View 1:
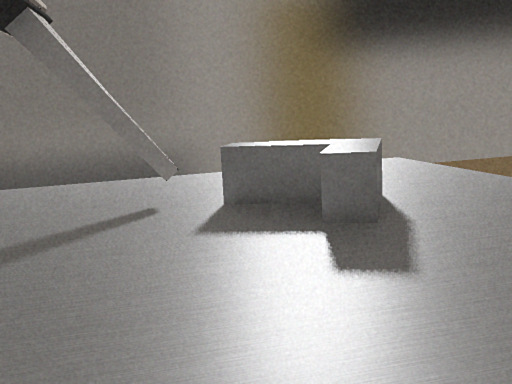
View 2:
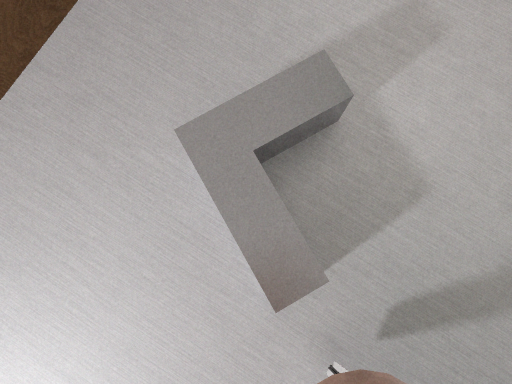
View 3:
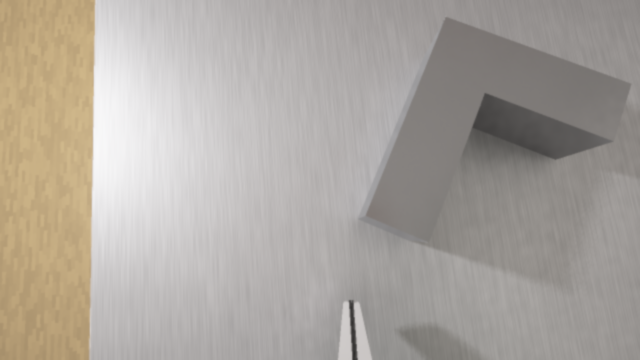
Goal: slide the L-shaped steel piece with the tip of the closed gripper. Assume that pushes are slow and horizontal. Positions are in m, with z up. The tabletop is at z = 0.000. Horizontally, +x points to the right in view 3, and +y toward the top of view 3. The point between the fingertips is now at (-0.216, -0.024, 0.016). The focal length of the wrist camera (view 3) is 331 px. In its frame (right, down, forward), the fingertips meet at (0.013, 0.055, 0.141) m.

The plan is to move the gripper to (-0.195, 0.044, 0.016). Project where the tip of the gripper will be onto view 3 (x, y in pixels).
(395, 152)

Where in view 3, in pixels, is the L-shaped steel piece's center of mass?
(465, 124)

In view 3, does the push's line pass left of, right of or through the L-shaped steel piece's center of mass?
Left of it

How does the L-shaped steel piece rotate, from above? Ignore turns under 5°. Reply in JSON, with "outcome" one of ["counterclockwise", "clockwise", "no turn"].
{"outcome": "clockwise"}

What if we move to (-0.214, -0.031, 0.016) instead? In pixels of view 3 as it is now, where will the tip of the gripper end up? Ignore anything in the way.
(355, 327)
